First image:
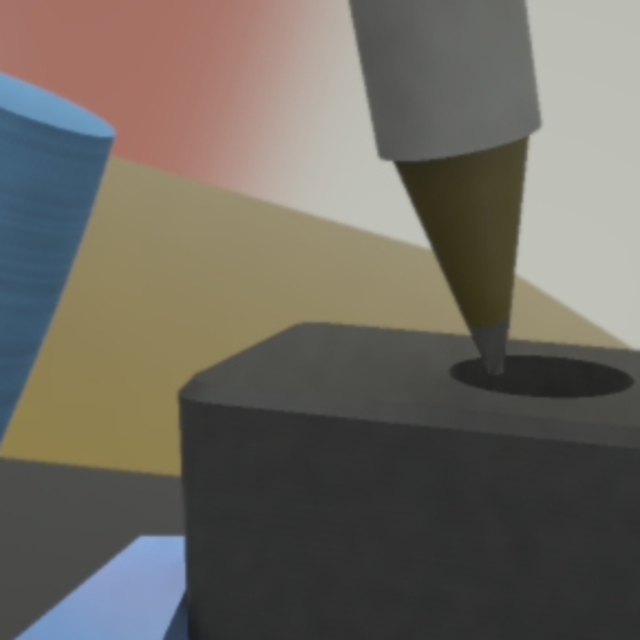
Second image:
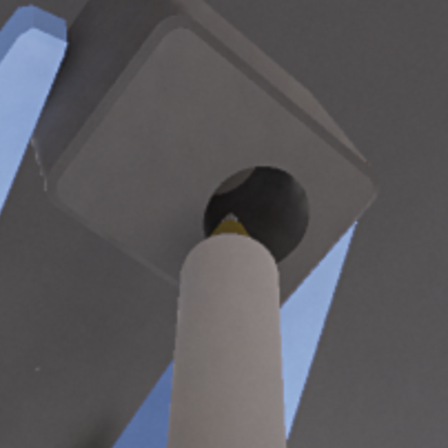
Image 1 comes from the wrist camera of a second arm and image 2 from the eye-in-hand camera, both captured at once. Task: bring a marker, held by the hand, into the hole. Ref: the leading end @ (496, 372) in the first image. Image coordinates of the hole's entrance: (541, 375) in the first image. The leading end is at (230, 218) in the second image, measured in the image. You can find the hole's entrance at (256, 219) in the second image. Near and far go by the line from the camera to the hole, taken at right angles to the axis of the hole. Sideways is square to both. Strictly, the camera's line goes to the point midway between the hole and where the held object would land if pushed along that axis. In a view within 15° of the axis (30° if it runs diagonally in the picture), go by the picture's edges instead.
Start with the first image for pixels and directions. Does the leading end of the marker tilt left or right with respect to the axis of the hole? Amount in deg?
Right, 12 degrees
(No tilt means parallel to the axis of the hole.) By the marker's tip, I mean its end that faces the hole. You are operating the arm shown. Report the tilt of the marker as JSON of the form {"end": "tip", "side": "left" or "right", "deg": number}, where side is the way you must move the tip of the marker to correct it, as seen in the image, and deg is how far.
{"end": "tip", "side": "left", "deg": 12}
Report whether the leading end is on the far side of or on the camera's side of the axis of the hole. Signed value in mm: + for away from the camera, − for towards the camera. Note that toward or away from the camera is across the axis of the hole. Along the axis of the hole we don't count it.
-1
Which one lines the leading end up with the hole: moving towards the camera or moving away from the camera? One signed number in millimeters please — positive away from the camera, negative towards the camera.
1
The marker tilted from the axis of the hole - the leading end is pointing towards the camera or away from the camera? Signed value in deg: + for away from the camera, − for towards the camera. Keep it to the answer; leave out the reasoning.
7
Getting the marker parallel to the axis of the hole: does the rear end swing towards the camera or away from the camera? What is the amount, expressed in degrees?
Away, 7 degrees
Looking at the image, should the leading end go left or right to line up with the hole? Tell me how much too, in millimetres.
Right, 3 mm
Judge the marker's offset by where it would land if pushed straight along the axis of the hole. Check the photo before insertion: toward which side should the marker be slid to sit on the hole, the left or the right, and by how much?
The right, 3 mm
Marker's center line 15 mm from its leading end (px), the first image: (463, 163)
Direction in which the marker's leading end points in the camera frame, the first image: [0.18, 0.86, 0.48]
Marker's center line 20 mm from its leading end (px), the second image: (229, 293)
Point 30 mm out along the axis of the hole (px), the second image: (325, 336)
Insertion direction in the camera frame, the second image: [-0.22, -0.62, 0.75]
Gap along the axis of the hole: 0 mm
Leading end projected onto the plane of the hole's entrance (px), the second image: (230, 217)
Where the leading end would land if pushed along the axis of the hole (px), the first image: (496, 376)
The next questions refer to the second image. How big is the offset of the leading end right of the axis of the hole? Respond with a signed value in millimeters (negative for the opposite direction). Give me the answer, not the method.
-3
